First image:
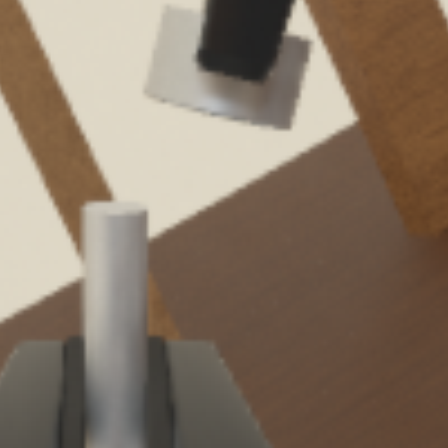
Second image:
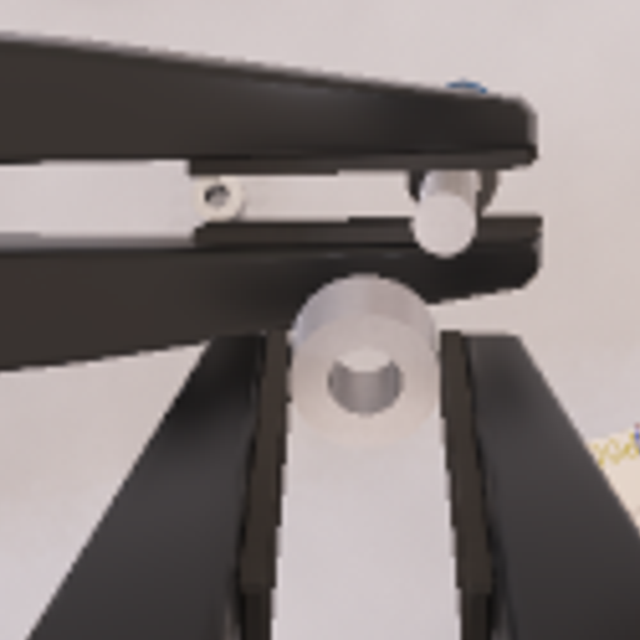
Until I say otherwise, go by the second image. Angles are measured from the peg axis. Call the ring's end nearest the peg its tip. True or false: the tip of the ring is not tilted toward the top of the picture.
False
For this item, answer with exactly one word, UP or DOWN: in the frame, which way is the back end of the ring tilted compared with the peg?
DOWN
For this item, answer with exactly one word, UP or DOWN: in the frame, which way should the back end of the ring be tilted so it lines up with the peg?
UP
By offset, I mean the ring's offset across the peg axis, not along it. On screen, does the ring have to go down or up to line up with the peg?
Up
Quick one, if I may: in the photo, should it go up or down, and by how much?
Up, 9.2 mm
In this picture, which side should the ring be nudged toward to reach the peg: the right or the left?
It should be nudged toward the right.
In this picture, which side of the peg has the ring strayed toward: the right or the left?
It has strayed toward the left.
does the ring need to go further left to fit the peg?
no
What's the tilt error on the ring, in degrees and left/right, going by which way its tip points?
4.6° left
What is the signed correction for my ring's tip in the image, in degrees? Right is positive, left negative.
4.6°
